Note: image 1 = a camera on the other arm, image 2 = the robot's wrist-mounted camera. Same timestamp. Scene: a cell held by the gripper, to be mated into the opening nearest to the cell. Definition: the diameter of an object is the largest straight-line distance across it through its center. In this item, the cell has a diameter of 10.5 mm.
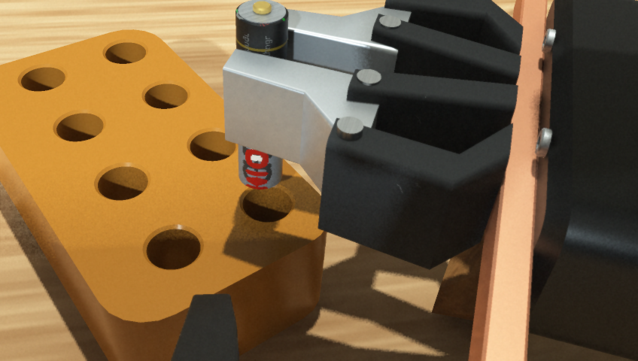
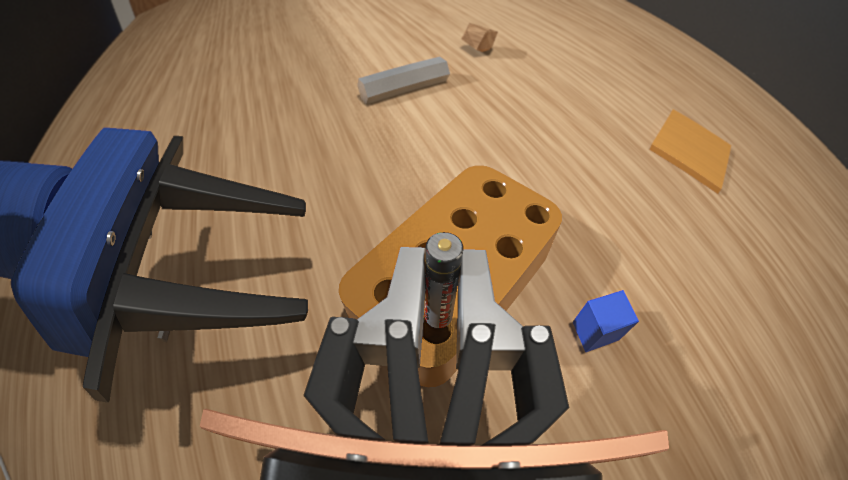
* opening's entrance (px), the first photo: (267, 201)
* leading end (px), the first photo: (260, 175)
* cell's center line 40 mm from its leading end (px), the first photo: (261, 28)
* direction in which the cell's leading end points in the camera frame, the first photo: [-0.07, 0.74, 0.67]
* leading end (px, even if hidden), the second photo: (438, 315)
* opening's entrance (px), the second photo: (436, 328)
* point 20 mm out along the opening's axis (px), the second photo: (436, 305)
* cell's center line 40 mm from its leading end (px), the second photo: (443, 254)
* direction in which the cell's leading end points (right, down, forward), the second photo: [0.00, 0.61, 0.80]
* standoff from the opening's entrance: 8 mm
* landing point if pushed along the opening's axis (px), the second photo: (438, 323)
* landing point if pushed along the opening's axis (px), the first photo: (260, 197)

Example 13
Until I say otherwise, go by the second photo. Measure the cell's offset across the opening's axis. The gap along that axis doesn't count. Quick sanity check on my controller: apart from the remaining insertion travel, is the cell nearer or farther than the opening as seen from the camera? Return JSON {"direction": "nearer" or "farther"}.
{"direction": "farther"}

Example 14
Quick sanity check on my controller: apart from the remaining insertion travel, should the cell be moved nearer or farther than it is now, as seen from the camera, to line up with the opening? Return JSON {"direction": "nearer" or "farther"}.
{"direction": "nearer"}

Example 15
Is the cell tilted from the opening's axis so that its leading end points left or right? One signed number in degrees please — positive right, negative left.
-1
